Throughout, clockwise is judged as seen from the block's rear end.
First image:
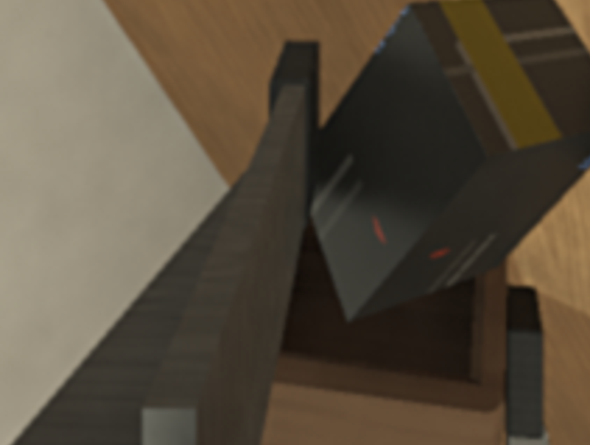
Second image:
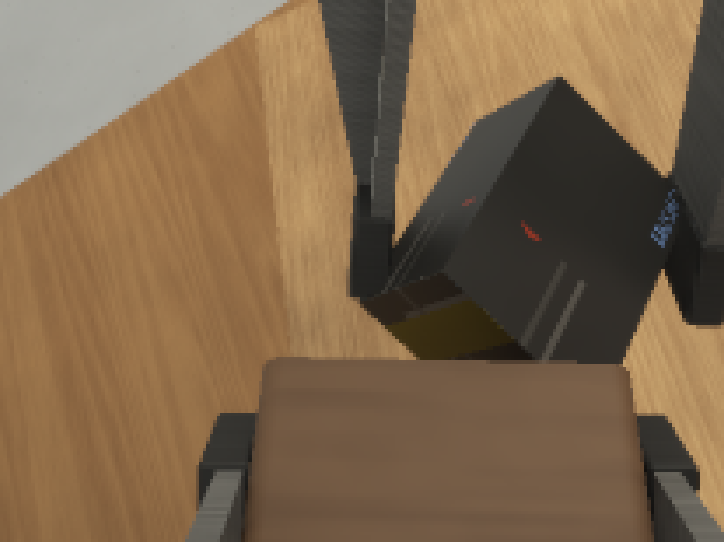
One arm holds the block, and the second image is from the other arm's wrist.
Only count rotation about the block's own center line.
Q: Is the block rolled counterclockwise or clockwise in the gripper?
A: Counterclockwise
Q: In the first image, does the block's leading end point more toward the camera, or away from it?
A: Away
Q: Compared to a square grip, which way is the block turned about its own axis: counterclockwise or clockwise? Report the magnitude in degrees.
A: Counterclockwise, 30°
